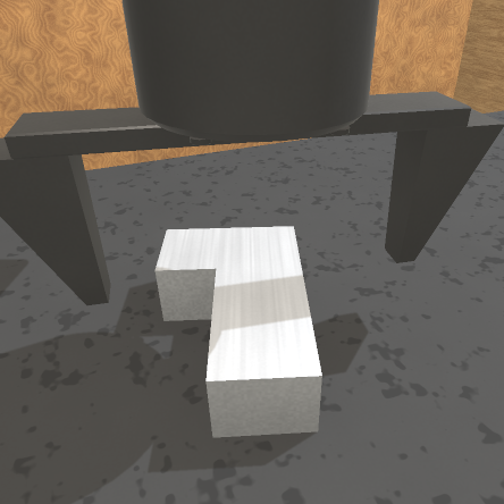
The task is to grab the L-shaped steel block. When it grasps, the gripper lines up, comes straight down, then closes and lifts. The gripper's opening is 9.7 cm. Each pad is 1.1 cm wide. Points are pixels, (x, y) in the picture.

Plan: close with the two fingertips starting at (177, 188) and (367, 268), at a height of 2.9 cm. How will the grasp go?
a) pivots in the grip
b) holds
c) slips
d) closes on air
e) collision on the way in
d
